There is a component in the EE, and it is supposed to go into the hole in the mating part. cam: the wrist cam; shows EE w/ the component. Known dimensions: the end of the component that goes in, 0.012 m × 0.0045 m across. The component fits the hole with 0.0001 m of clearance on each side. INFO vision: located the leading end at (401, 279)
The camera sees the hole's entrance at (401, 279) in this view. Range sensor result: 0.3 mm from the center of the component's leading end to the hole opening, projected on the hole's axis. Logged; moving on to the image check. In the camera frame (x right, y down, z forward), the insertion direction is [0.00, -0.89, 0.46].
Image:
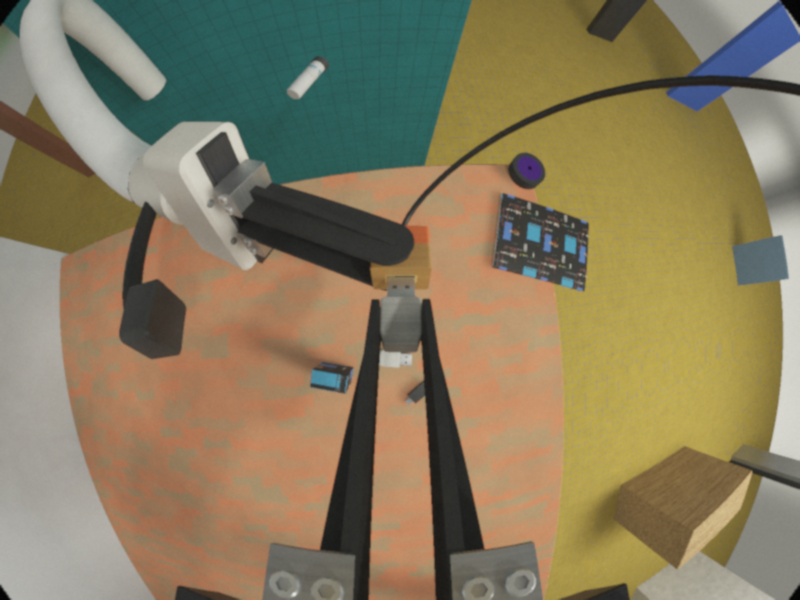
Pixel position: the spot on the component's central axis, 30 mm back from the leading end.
(400, 340)
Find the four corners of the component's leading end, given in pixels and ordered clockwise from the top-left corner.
(387, 276), (414, 276), (414, 282), (387, 282)
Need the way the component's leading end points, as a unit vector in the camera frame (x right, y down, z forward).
[0.00, -0.84, 0.55]
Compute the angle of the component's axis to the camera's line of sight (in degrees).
52°
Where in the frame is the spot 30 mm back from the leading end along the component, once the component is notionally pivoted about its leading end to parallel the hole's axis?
(401, 343)
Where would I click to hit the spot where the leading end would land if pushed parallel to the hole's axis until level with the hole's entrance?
(401, 279)
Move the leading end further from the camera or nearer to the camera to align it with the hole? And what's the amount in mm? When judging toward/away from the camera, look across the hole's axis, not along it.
0 mm
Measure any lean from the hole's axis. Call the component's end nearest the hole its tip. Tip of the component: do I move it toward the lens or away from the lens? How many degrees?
Toward the lens, 6°
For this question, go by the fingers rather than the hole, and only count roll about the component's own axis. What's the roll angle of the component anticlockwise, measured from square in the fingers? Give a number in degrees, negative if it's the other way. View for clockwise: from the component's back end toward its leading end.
0
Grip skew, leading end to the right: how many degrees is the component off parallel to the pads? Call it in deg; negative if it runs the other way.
0
